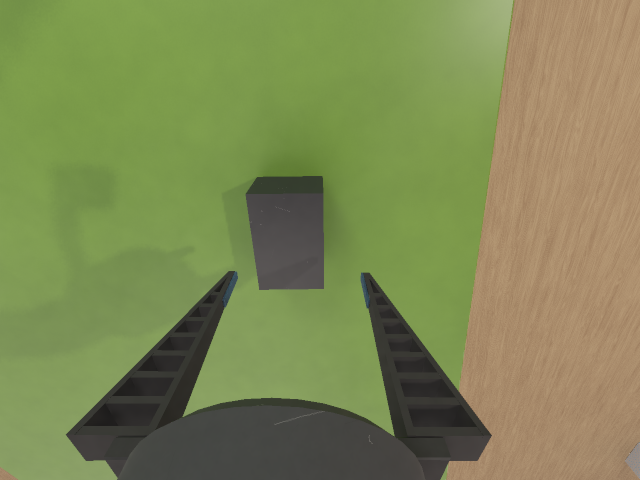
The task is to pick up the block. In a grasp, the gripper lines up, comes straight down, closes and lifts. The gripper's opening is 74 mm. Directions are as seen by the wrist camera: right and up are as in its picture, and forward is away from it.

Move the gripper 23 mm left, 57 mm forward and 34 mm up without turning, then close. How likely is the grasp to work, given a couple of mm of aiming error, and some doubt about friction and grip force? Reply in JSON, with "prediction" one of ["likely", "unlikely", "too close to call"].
{"prediction": "too close to call"}

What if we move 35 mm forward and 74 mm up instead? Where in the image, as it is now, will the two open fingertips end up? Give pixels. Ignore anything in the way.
(251, 166) and (353, 167)

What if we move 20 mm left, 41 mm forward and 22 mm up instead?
(227, 238) and (326, 239)

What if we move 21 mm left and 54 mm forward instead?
(230, 266) and (323, 267)

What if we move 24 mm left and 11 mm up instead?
(198, 256) and (321, 257)

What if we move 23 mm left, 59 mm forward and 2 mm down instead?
(230, 267) and (322, 268)

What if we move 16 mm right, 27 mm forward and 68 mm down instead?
(271, 368) and (377, 368)

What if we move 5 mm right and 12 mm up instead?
(246, 255) and (369, 256)

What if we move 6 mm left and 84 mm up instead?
(227, 134) and (350, 136)
